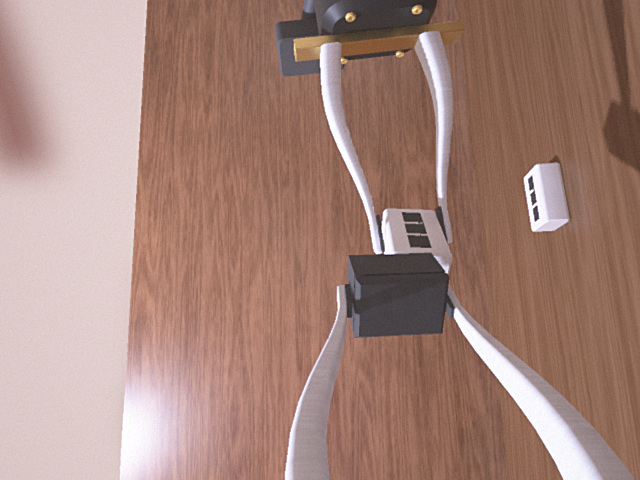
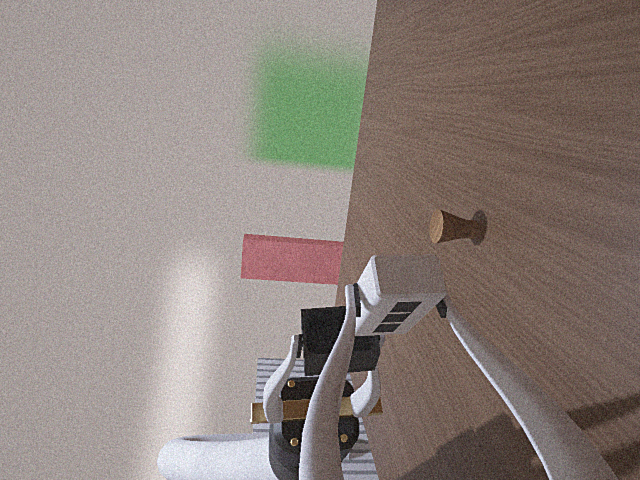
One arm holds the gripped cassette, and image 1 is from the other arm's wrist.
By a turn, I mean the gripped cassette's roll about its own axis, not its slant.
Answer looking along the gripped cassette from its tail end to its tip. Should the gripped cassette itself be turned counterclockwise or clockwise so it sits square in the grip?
Clockwise
